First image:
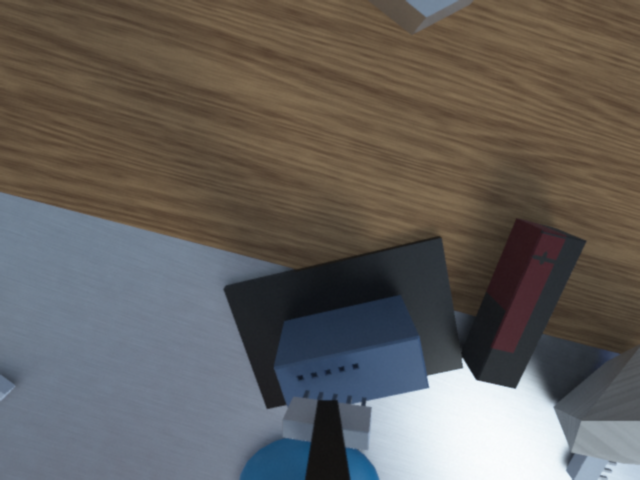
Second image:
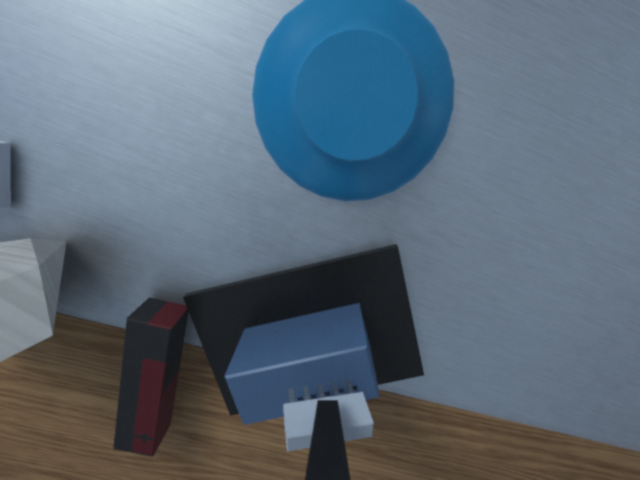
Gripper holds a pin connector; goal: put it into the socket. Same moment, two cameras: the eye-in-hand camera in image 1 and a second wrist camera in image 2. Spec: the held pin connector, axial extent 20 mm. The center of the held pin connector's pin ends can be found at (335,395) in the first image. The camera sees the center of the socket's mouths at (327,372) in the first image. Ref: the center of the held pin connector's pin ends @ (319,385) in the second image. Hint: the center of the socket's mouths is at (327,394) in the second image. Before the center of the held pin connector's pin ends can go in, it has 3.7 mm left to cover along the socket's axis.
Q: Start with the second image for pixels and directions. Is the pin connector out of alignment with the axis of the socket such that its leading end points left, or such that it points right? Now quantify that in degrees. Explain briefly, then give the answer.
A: Leading end at (319,385)
10 mm back along its center line: (324,409)
If it were straight, that would be at (318,407)
The difference has a component of 5.9 px right
At about 3.08 px/mm, that's 5.9 / 3.08 = 1.9 mm
Its rear end leans asin(1.9 / 10) = 11° that way, so its leading end points left
Answer: left, 11 degrees
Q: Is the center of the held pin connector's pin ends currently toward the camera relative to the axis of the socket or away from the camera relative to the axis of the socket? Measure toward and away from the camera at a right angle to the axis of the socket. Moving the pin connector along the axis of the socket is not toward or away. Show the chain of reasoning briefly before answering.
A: The second image: leading end at (319,385), socket at (327,394)
The first image: leading end at (335,395), socket at (327,372)
Let g be the gap along the axis, d the offset away from the second image's camera, and s the offset to the right in the second image
s ≈ -2.9 mm
In the second image it looks -2.8 mm out along the axis: 0.65 g + 0.76 d + 0.01 s = -2.8
In the first image it looks 7.7 mm out along the axis: 0.61 g - 0.79 d - 0.01 s = 7.7
Solving: g = 3.7 mm, d = -6.8 mm
Answer: toward
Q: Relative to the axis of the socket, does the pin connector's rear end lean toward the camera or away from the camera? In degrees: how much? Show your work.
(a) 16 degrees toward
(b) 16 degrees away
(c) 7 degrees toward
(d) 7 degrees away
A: Leading end at (319,385)
10 mm back along its center line: (324,409)
If it were straight, that would be at (318,407)
The difference has a component of 3.1 px away from the camera
At about 2.54 px/mm, that's 3.1 / 2.54 = 1.2 mm
Its rear end leans asin(1.2 / 10) = 7° that way, so its leading end points toward the camera
Answer: d
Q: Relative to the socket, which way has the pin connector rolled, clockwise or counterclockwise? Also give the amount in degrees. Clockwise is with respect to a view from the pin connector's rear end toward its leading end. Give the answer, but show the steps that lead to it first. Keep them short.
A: Across its leading end, its midline runs from (288,390) to (349,381)
Matched to the socket, that would run from (289,395) to (349,375)
So it's rolled about 14° clockwise
Answer: clockwise, 14 degrees
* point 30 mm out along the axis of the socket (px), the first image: (327,443)
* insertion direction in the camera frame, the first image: [0.00, -0.28, 0.96]
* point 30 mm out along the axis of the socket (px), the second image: (327,470)
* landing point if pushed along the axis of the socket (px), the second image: (319,378)
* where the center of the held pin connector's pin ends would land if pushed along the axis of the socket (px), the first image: (335,388)
